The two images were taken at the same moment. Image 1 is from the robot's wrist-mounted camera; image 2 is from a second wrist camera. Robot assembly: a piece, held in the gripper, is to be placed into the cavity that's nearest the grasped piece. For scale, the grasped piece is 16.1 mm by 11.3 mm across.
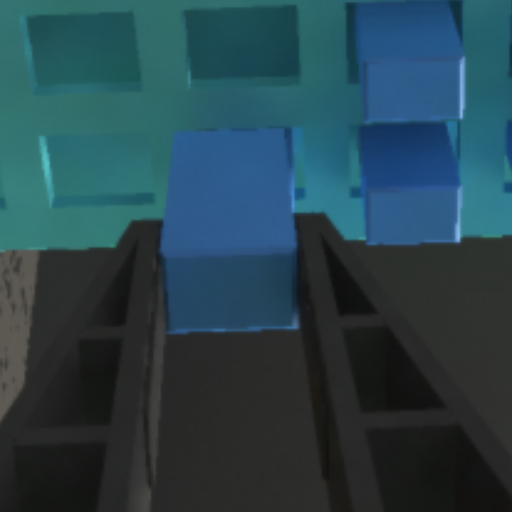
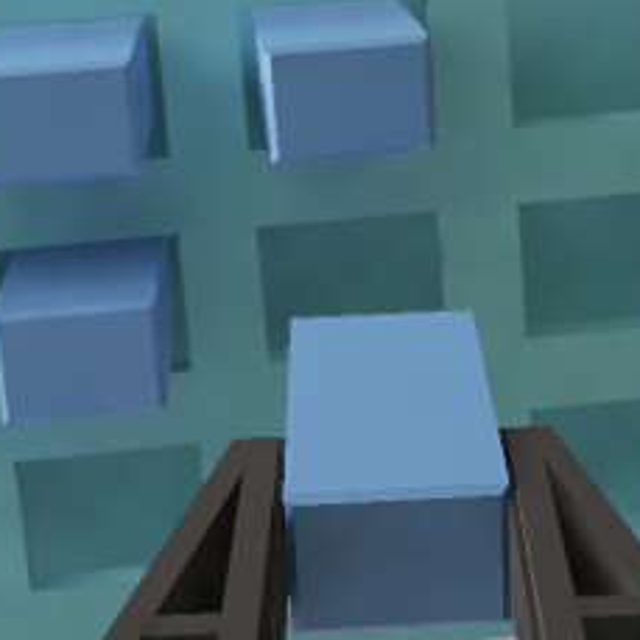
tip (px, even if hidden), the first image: (230, 163)
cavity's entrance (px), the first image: (241, 48)
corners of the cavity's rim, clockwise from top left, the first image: (181, 9), (297, 4), (300, 85), (188, 89)
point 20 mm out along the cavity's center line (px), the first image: (236, 98)
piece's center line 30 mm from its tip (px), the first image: (230, 263)
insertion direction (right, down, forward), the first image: [0.03, -0.45, 0.89]
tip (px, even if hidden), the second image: (383, 370)
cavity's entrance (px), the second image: (354, 287)
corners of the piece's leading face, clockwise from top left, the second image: (298, 322), (464, 315), (466, 417), (304, 425)
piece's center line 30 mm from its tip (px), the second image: (396, 519)
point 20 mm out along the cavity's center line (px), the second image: (369, 337)
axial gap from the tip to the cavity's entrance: 38 mm
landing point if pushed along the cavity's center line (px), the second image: (353, 270)
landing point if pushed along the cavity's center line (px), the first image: (242, 58)
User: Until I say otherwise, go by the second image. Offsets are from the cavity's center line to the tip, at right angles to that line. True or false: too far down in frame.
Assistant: False
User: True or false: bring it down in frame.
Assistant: True
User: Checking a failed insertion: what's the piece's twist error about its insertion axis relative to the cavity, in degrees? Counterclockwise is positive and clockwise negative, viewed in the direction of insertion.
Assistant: -2°
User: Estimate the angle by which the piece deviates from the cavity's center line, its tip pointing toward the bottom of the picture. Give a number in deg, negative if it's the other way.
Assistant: -5
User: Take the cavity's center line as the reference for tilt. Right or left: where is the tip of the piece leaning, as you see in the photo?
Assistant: right
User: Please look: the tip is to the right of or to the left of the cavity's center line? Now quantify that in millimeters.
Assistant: 0 mm
